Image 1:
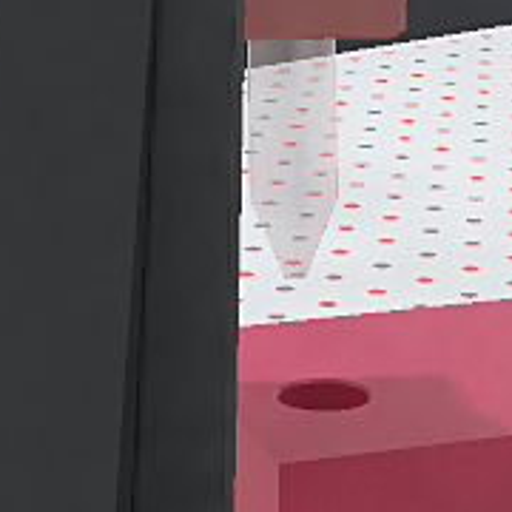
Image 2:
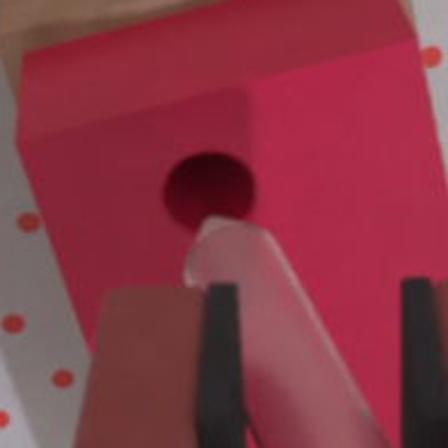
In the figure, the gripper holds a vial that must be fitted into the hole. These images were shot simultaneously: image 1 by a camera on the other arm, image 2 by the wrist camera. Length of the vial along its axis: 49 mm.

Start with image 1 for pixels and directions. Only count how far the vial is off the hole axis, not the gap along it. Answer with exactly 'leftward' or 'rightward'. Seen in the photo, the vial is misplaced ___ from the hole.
leftward
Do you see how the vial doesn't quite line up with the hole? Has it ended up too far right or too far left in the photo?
It's ended up too far left.
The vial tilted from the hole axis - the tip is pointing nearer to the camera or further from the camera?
Nearer
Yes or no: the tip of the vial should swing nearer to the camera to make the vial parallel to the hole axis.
No
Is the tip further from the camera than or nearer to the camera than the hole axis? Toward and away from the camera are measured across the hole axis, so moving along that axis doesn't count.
Nearer
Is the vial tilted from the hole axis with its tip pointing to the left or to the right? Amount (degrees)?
Right, 2°
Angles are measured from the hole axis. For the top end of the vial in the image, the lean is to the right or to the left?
left
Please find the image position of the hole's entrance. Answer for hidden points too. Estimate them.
(323,394)
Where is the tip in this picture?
(295,276)
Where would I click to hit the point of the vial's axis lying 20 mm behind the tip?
(292,86)
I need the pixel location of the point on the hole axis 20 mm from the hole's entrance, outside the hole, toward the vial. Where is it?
(325,213)
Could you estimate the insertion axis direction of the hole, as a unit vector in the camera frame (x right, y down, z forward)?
[-0.01, 0.97, 0.26]
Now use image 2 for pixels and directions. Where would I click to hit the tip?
(213,227)
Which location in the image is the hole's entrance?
(209,194)
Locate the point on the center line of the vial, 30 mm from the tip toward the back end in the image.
(295,393)
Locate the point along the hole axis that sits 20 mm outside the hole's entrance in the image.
(223,290)
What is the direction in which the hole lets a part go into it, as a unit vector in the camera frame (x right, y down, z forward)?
[-0.12, -0.46, 0.88]
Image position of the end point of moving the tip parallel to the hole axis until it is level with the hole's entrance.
(205,167)
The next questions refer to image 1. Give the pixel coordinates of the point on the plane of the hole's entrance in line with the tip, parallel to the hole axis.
(294,396)
